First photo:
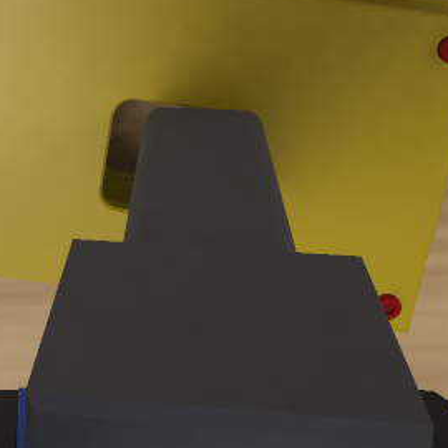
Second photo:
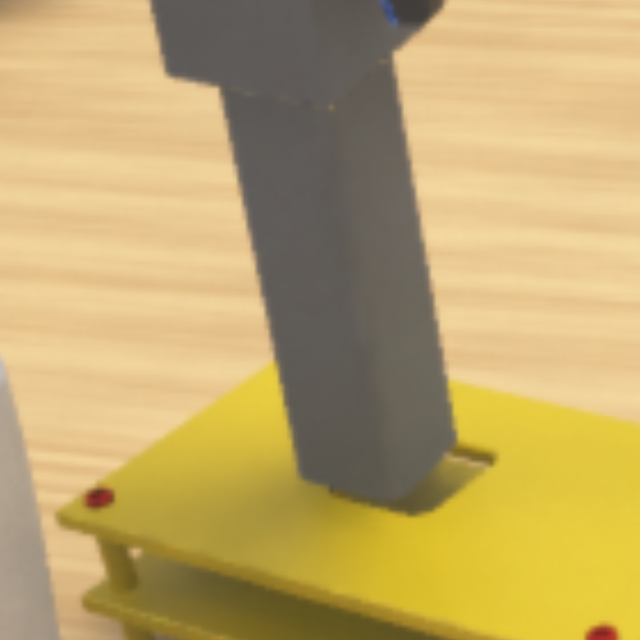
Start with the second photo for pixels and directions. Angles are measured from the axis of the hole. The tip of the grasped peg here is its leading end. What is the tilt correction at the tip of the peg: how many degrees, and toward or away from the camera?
6° toward the camera
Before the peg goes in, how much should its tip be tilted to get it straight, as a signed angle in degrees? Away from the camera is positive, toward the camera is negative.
-6°
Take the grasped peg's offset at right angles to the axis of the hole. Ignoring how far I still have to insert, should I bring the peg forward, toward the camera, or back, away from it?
I should bring it forward.
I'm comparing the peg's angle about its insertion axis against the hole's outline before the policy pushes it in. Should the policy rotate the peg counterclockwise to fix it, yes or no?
No.
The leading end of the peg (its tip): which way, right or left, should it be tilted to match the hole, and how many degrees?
Right, 2°
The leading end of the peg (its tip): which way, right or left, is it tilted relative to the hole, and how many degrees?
Left, 2°
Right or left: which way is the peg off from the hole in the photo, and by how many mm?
Left, 5.1 mm
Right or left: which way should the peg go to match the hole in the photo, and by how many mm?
Right, 5.1 mm
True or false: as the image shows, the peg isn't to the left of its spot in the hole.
False
